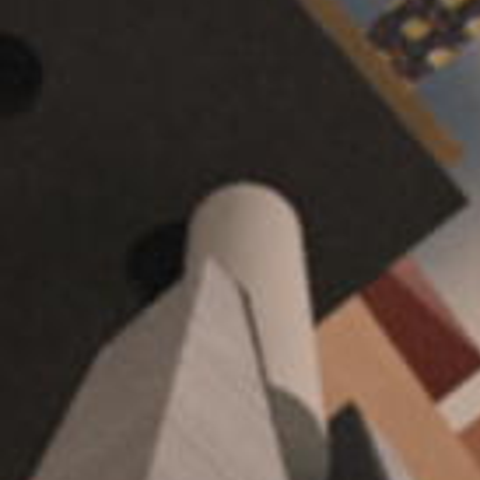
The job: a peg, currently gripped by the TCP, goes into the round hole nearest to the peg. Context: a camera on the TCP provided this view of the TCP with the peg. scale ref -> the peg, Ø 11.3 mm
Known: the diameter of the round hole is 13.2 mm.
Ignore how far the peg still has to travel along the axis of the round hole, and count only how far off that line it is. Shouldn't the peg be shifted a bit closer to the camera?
No
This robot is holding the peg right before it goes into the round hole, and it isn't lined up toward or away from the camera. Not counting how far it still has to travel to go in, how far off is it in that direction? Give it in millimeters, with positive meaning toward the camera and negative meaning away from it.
+5.1 mm
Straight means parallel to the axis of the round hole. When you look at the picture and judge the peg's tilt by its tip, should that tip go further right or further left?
The tip should go further left.
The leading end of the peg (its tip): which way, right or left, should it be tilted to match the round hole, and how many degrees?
Left, 4°
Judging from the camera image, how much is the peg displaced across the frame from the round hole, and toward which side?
6.9 mm toward the right
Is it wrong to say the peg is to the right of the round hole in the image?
No
